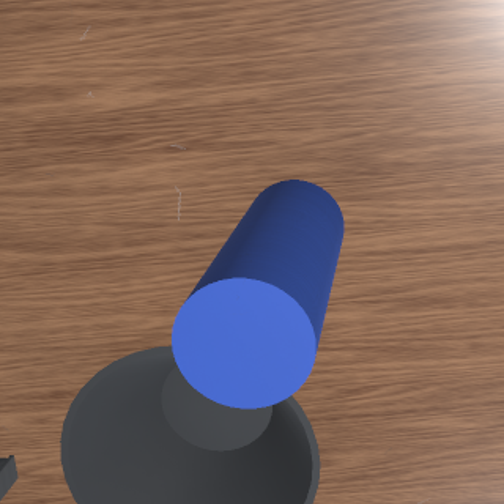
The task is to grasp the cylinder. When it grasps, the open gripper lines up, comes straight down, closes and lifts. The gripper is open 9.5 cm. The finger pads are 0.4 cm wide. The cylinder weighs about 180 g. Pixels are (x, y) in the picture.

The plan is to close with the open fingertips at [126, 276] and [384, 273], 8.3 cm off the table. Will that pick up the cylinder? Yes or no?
Yes
